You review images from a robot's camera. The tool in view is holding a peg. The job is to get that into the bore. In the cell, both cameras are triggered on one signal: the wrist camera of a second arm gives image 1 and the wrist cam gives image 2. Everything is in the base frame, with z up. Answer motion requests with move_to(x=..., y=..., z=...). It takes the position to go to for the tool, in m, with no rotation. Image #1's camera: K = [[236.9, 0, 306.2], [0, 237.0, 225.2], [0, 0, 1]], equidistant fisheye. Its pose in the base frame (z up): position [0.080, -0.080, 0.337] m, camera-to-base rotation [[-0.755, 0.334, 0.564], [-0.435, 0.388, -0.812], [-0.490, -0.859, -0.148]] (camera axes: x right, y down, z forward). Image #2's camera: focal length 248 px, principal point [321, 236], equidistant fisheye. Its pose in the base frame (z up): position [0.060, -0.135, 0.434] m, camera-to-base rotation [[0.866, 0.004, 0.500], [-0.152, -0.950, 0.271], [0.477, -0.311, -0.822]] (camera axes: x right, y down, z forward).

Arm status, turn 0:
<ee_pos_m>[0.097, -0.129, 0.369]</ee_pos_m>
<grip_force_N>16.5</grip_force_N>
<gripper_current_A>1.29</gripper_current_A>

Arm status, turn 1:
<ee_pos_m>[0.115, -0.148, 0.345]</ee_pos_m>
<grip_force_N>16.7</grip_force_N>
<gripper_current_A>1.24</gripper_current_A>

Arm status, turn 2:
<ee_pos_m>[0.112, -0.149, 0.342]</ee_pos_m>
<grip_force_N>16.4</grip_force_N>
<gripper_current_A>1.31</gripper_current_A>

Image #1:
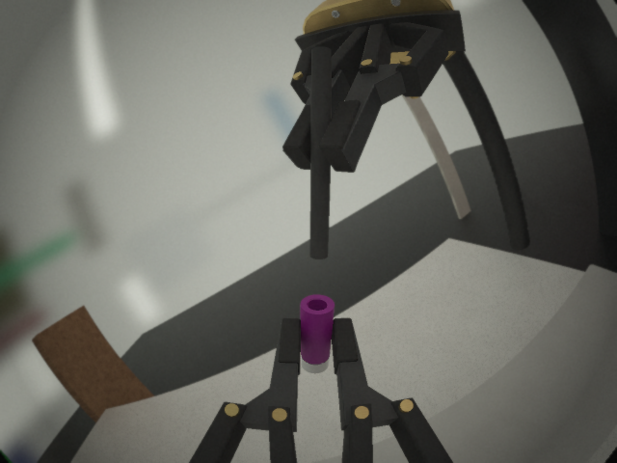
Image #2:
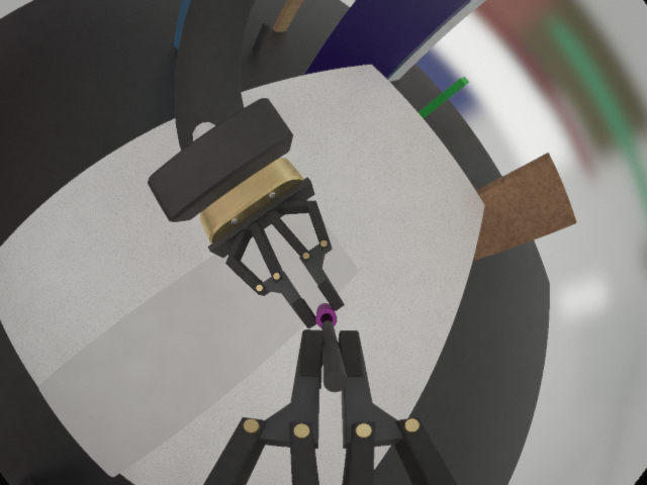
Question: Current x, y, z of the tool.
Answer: [0.112, -0.149, 0.342]

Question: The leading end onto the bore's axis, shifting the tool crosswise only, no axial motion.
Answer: move_to(x=0.112, y=-0.149, z=0.342)
